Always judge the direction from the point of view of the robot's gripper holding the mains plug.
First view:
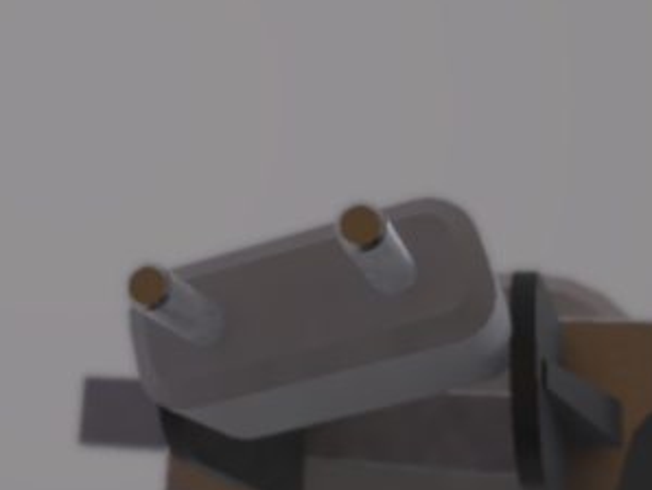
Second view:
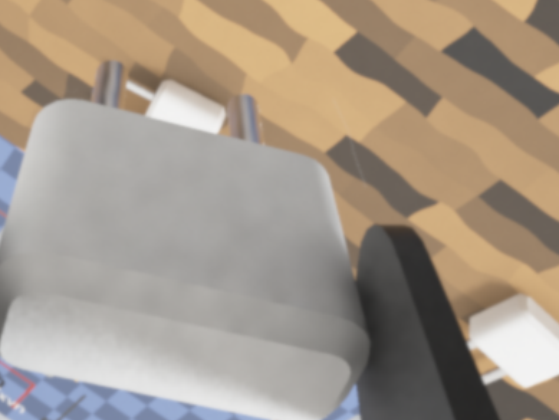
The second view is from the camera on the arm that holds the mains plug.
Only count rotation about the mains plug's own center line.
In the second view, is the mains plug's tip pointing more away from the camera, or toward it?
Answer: Away
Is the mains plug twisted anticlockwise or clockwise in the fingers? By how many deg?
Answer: Clockwise, 16 deg
